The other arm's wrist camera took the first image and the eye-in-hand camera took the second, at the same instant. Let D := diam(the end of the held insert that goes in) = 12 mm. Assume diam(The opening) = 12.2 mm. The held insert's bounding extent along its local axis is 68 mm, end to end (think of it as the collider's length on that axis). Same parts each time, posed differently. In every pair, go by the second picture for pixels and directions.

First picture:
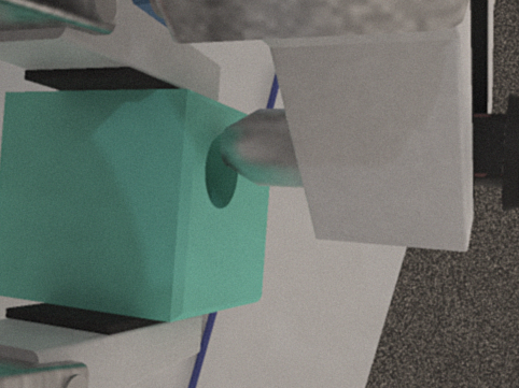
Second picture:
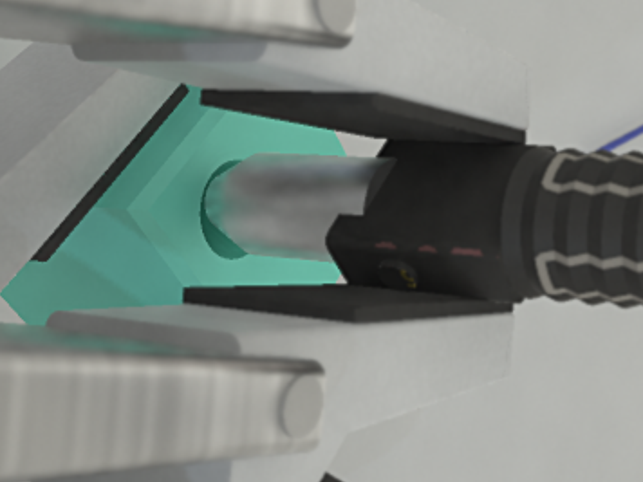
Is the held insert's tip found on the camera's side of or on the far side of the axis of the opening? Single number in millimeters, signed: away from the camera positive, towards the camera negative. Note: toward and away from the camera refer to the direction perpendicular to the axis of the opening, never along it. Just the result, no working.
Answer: -4.4
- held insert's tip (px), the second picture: (224, 201)
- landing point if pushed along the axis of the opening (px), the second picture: (211, 200)
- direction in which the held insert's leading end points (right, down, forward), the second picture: [-0.92, -0.05, 0.39]
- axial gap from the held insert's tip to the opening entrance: 1.9 mm

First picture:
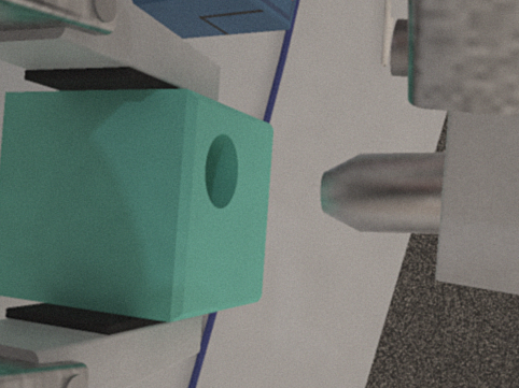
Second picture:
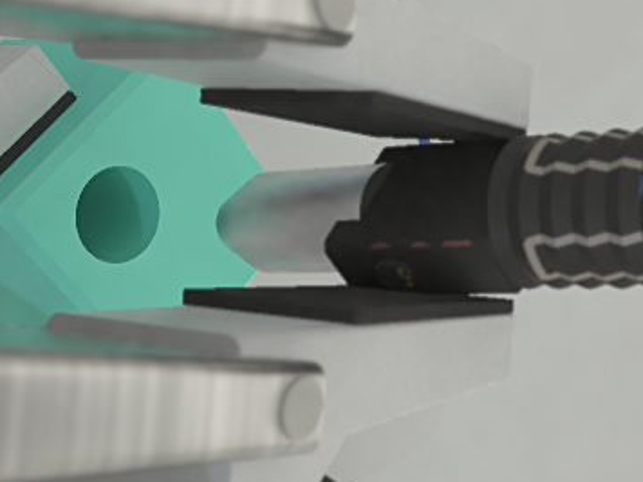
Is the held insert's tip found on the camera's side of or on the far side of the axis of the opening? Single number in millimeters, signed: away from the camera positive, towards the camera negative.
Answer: 3.3
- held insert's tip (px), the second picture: (236, 223)
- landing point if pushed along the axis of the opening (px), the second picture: (141, 215)
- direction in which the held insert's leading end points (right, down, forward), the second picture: [-0.88, 0.04, 0.47]
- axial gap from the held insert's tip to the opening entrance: 16.8 mm

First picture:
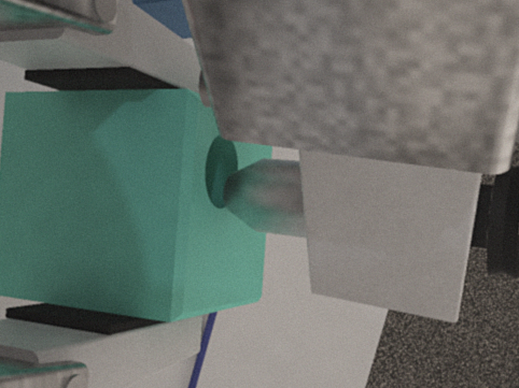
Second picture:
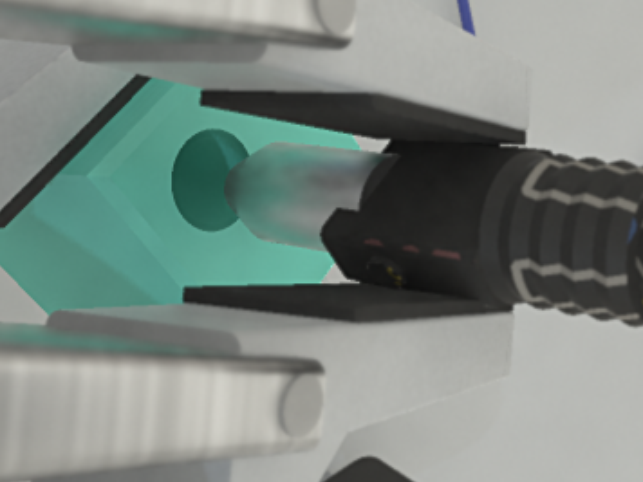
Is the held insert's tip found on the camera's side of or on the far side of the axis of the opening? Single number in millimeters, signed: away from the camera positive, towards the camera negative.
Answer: 3.8
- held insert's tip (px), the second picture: (245, 187)
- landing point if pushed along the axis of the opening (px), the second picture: (239, 186)
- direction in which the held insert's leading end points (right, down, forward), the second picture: [-0.86, -0.10, 0.50]
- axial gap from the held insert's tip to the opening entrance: 1.1 mm

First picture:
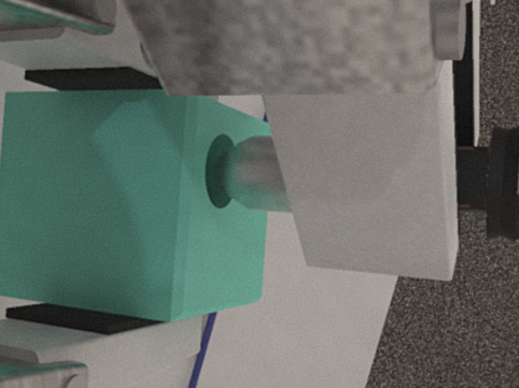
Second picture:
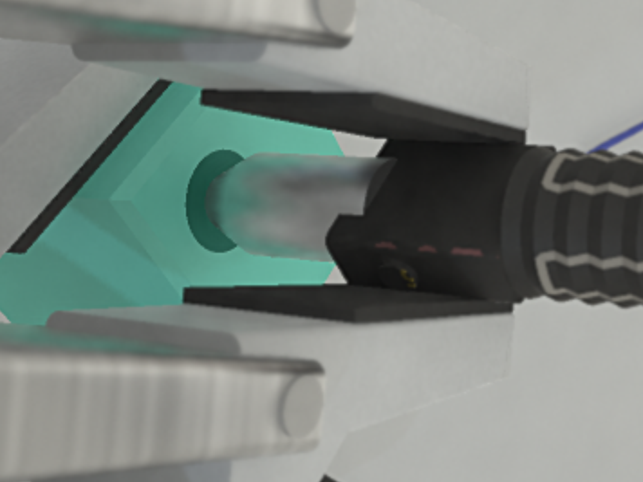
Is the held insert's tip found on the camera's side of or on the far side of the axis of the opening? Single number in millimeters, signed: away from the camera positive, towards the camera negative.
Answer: 0.0
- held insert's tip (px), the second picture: (224, 201)
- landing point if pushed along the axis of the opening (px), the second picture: (223, 201)
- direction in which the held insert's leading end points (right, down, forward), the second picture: [-0.92, -0.05, 0.39]
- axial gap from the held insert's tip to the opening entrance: 0.1 mm

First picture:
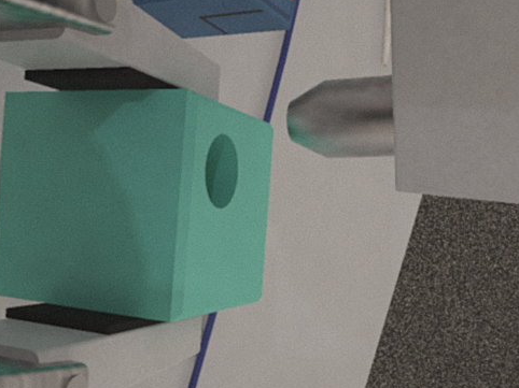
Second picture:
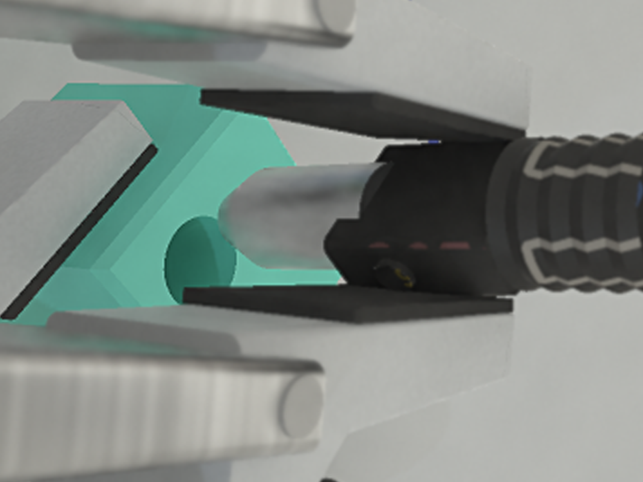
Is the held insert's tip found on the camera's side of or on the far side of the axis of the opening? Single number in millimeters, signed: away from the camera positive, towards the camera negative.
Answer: -6.0
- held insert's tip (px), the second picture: (238, 218)
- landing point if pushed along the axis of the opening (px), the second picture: (170, 213)
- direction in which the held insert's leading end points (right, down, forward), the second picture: [-0.88, 0.02, 0.48]
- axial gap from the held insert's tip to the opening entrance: 11.2 mm
